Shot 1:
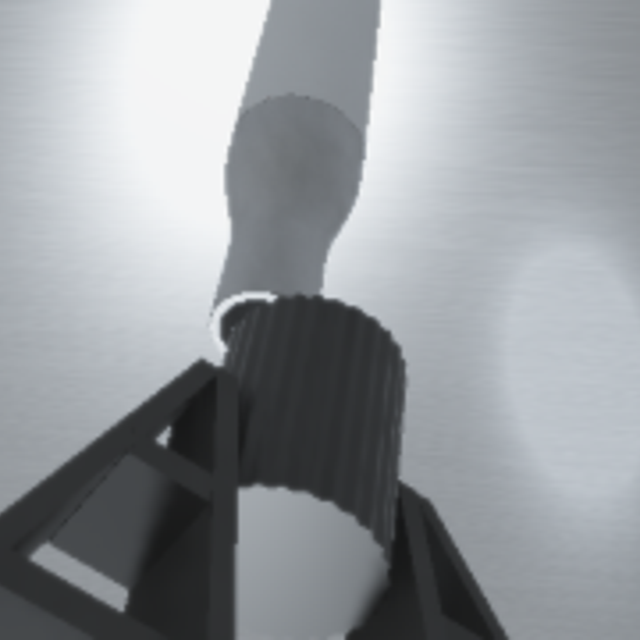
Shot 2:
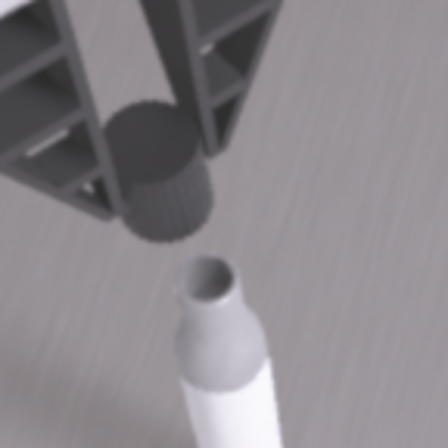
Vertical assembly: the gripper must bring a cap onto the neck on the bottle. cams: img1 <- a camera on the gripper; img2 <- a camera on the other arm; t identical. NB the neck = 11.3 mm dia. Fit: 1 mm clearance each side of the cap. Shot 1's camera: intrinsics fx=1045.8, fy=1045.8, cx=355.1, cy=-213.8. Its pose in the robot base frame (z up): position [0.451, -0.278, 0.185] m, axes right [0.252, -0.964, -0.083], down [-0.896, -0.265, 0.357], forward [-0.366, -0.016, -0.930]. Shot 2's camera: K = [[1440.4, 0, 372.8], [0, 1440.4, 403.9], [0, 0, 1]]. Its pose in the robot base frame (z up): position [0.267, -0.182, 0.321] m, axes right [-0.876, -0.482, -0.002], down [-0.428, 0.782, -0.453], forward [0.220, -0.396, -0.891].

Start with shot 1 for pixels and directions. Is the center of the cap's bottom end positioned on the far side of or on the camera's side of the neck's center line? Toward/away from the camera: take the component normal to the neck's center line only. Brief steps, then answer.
Shot 1: leading end at (316, 365), neck at (261, 332)
Shot 2: leading end at (166, 202), neck at (206, 278)
Let g be the gap along the axis, d the offset away from shot 1's camera, and s the offset to the right in shot 1
s ≈ 5.8 mm
In shot 1 it looks 1.7 mm out along the axis: 0.76 g + 0.65 d - 0.02 s = 1.7
In shot 2 it looks 14.0 mm out along the axis: 0.54 g - 0.48 d + 0.69 s = 14.0
Solving: g = 10.3 mm, d = -9.2 mm
=> Camera's side

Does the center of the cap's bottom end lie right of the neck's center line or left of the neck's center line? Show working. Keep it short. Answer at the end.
Leading end at (316, 365), neck at (261, 332)
Gap along the axis ≈ 10.4 mm
Pushed straight on, it lands at (328, 275)
Its miss has a component of 56.4 px right
Scale that way ≈ 9.75 px/mm
Offset = 56.4 / 9.75 = 5.8 mm
=> Right

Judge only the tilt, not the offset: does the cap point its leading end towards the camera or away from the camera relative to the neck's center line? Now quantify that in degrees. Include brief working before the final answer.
If it were straight, the cap would be seen about 50° from end-on
It's seen about 49° from end-on
Its back end leans 50 - 49 = 1° towards the camera, so its leading end points away from the camera
=> Away, 1°
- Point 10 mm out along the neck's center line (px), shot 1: (244, 420)
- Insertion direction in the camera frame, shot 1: [0.08, -0.36, 0.93]
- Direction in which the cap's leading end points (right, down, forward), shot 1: [0.12, -0.33, 0.93]
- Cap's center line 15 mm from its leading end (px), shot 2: (151, 151)
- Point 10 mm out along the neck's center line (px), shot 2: (200, 247)
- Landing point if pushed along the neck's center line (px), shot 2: (173, 236)
